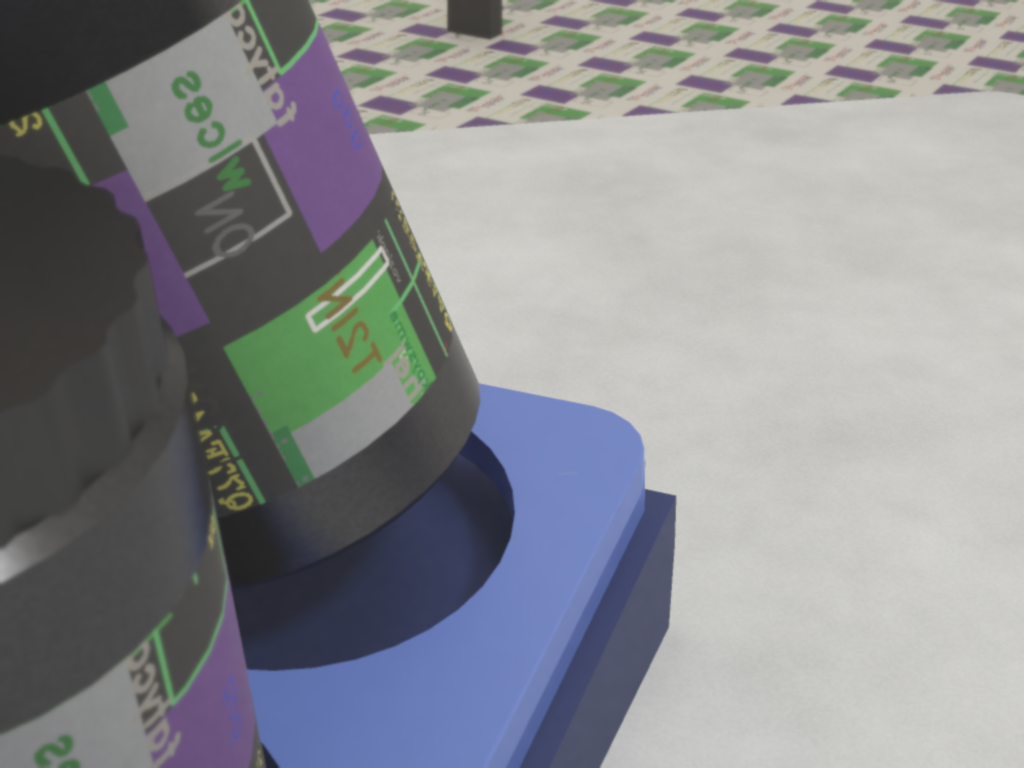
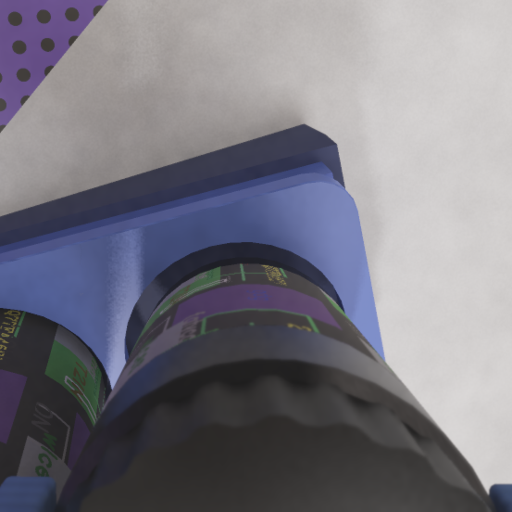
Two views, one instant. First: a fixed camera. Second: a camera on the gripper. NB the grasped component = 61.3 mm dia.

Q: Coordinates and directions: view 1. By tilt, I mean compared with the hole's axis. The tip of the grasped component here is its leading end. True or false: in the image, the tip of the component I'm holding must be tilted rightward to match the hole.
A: False
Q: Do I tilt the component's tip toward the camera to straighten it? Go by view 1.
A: No.
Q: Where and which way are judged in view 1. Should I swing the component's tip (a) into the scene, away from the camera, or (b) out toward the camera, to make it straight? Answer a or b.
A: a
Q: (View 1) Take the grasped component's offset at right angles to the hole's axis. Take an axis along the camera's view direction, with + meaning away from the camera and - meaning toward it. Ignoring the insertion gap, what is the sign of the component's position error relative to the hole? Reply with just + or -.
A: +
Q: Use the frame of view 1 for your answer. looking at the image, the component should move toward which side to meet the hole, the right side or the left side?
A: the left side
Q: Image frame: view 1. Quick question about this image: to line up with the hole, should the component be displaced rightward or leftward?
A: It should be displaced leftward.
